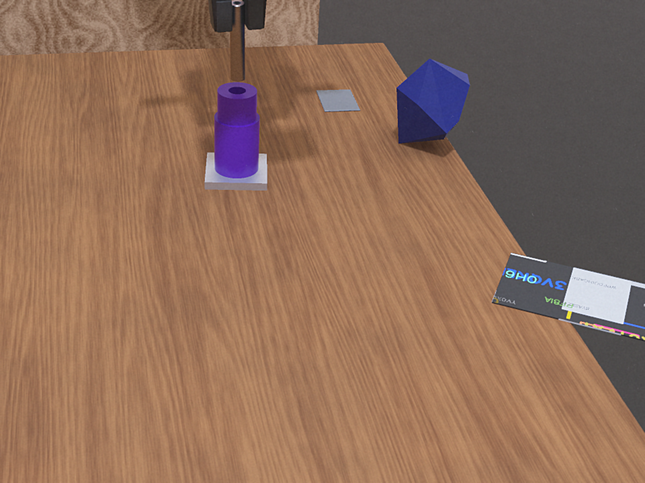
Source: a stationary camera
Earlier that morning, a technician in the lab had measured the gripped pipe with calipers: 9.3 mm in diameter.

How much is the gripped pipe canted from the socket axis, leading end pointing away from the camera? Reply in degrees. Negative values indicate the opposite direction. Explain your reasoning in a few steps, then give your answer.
Leading end at [237, 78]
30 mm back along its center line: [237, 33]
If it were straight, that would be at [238, 33]
The difference has a component of 0.6 px toward the camera
At about 0.62 px/mm, that's 0.6 / 0.62 = 1.0 mm
Its top leans asin(1.0 / 30) = 2° that way, so its leading end points away from the camera
Answer: 2
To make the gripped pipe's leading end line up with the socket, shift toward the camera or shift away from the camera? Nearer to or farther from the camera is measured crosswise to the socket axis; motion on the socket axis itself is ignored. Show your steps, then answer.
Leading end at [237, 78], socket at [237, 90]
Gap along the axis ≈ 6.6 mm
Pushed straight in, it lands at [237, 88]
Its miss has a component of 2.4 px away from the camera
Scale that way ≈ 0.67 px/mm
Offset = 2.4 / 0.67 = 3.6 mm
Answer: toward
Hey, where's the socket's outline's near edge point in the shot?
[237, 94]
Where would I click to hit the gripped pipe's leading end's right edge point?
[245, 78]
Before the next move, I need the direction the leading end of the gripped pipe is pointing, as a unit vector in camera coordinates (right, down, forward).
[-0.04, 0.82, 0.57]
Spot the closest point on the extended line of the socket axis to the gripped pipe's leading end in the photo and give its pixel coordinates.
[237, 80]
